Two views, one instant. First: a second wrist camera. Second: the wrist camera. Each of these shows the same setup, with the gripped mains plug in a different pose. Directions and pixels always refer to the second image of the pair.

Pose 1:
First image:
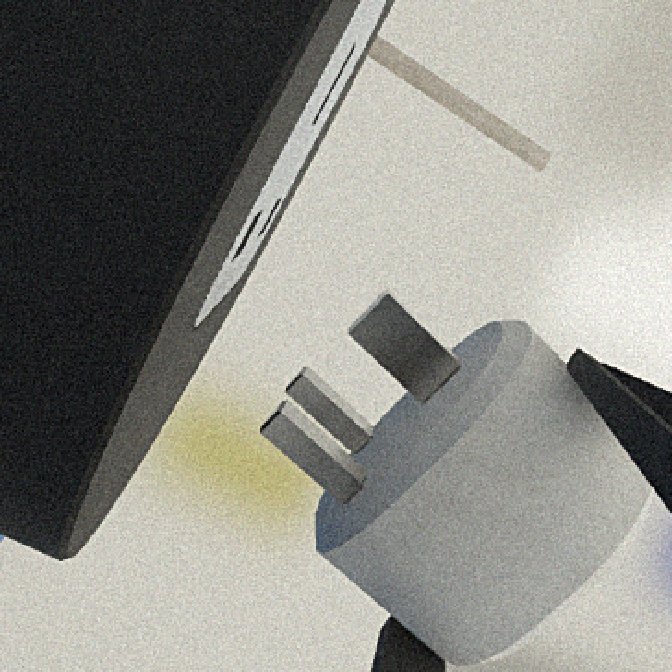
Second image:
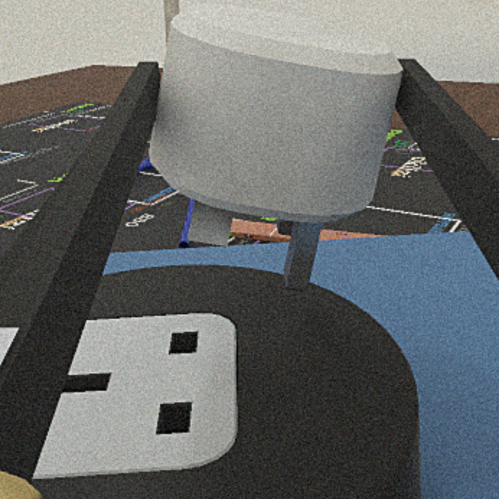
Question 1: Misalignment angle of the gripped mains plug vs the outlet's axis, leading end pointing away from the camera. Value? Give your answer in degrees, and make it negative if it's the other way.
+5.2

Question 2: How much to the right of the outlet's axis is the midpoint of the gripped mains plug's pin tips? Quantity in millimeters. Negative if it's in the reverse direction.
+23.8

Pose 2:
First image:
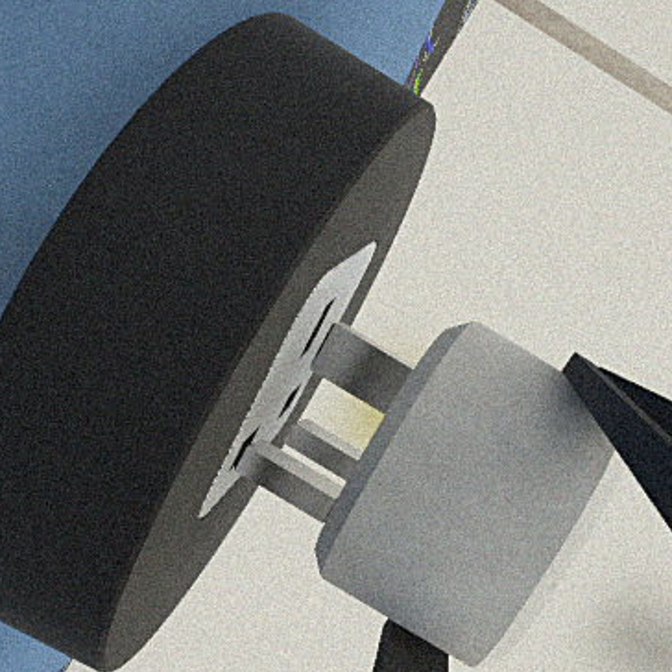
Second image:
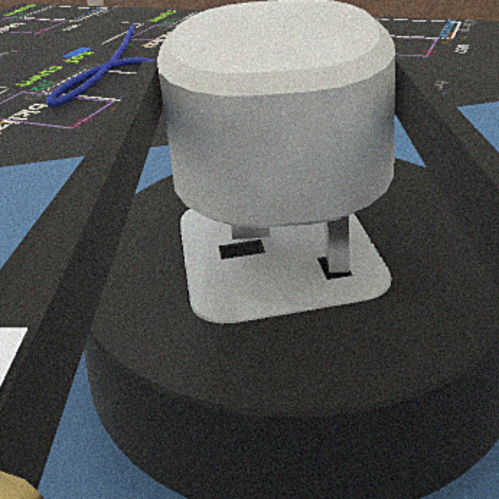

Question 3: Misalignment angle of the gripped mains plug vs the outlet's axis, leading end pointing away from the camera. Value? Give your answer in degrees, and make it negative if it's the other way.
+6.0

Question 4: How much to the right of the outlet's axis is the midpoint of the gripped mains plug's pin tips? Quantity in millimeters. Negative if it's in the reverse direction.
+2.2

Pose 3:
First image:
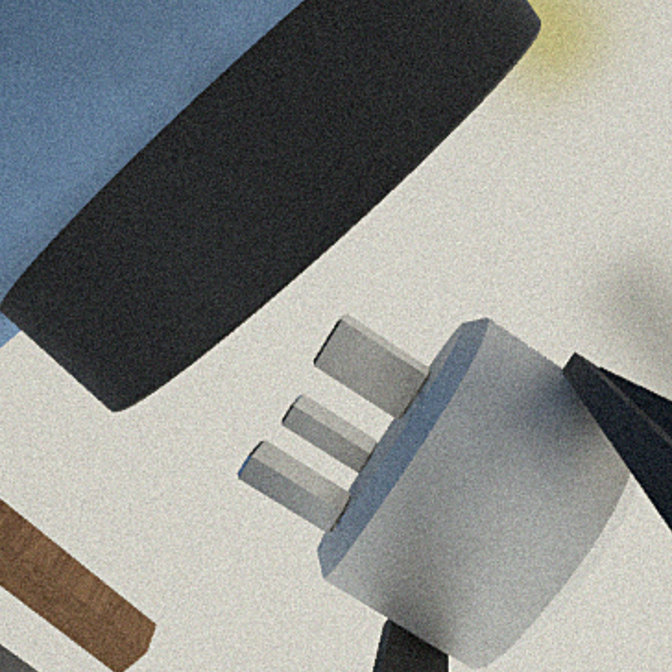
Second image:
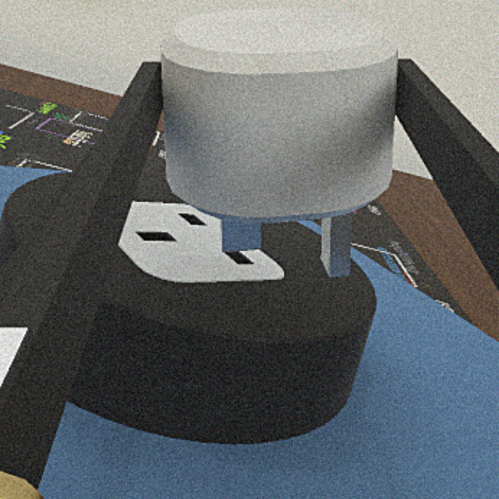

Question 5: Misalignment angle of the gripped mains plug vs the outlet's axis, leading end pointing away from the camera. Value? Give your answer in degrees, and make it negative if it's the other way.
+12.5

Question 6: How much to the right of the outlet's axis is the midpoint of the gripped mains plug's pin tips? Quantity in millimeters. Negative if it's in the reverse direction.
+20.7
